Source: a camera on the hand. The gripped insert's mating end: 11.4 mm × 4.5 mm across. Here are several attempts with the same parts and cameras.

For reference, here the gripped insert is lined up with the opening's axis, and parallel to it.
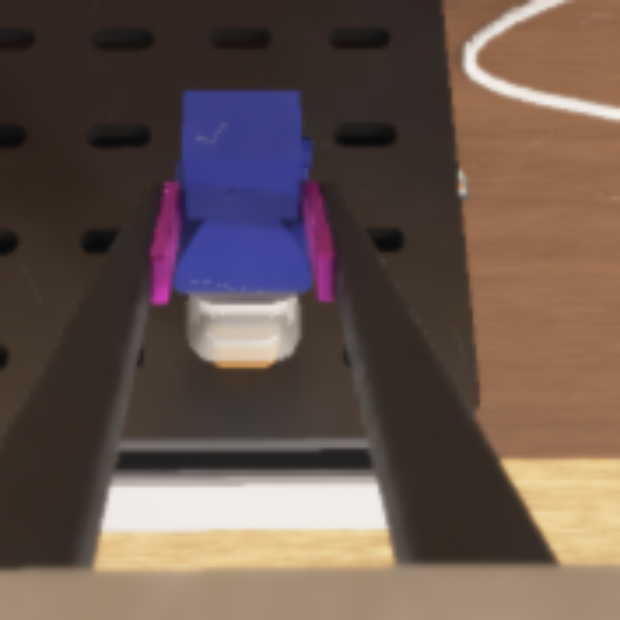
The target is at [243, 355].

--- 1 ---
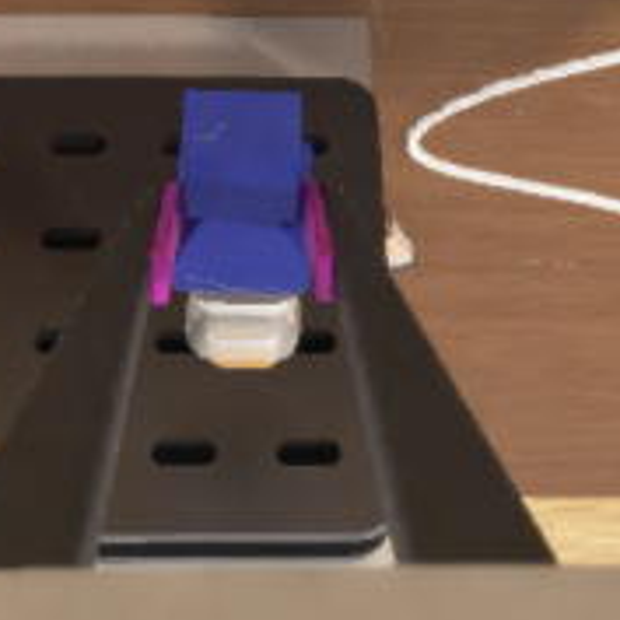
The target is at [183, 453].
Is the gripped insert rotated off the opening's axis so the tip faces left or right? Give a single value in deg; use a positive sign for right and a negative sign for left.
1

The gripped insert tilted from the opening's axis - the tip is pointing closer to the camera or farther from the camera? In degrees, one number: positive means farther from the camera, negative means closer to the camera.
0

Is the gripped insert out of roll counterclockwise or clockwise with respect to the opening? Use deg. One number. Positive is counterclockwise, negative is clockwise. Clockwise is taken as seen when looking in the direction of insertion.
-2
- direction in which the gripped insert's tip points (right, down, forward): [-0.01, 0.48, 0.88]

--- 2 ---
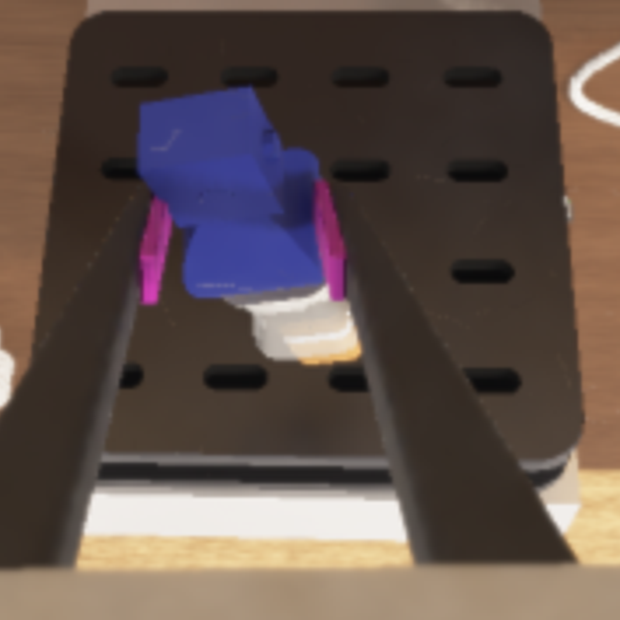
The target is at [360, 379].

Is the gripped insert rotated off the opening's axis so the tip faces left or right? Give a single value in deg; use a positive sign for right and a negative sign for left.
13

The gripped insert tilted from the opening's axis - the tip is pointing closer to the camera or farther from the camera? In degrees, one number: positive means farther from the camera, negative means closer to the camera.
1

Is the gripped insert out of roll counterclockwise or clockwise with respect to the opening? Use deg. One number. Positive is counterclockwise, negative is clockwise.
3
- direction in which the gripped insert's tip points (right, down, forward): [0.27, 0.46, 0.85]

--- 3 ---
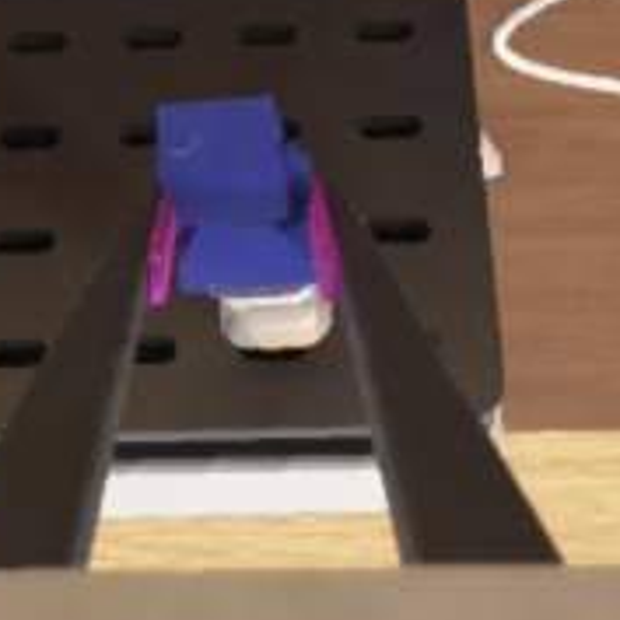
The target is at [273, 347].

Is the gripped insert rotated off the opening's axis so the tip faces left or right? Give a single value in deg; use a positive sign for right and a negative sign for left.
6

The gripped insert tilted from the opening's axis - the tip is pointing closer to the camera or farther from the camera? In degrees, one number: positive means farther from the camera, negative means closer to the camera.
2

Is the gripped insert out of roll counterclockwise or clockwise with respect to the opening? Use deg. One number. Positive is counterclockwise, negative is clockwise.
0
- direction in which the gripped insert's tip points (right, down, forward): [0.13, 0.42, 0.90]

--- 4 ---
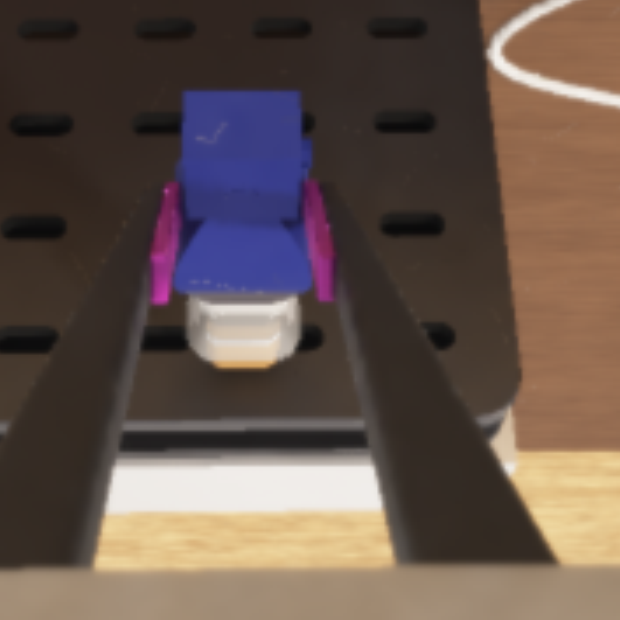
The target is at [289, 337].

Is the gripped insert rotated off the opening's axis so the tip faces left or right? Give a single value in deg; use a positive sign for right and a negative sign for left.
0

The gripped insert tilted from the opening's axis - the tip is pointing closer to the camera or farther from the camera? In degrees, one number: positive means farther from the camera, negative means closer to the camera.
0

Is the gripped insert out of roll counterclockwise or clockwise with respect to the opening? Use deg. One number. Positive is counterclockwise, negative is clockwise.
0
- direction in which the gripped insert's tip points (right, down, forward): [-0.01, 0.48, 0.88]
